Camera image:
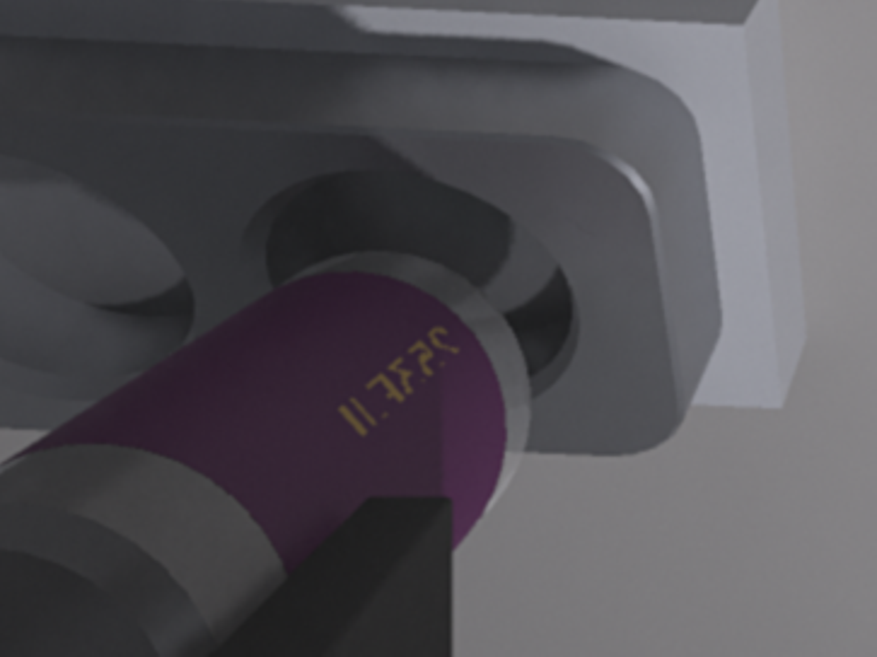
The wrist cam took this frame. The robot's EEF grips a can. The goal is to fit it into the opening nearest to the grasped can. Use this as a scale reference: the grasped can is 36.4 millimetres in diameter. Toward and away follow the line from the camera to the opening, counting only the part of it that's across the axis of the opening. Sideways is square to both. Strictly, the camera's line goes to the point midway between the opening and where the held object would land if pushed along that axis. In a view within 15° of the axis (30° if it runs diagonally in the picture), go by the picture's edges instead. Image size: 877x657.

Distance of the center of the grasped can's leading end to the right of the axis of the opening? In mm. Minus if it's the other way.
4.6
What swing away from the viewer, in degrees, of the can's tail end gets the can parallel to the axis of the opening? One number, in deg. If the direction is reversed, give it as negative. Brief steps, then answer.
If it were straight, the can would be seen about 60° from end-on
It's seen about 44° from end-on
Its tail end leans 60 - 44 = 16° toward the viewer, so its leading end points away from the viewer
Final answer: 16
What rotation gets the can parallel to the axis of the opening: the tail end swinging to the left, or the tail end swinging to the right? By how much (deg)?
12° right
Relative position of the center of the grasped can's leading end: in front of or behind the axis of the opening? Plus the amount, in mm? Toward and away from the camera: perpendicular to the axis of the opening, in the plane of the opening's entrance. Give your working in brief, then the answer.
Leading end at (389, 393), opening at (410, 301)
Gap along the axis ≈ 6.9 mm
Pushed straight in, it lands at (427, 341)
Its miss has a component of 29.5 px away from the viewer
Scale that way ≈ 5.67 px/mm
Offset = 29.5 / 5.67 = 5.2 mm
Final answer: 5.2 mm behind
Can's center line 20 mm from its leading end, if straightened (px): (255, 577)
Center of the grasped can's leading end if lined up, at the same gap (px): (371, 351)
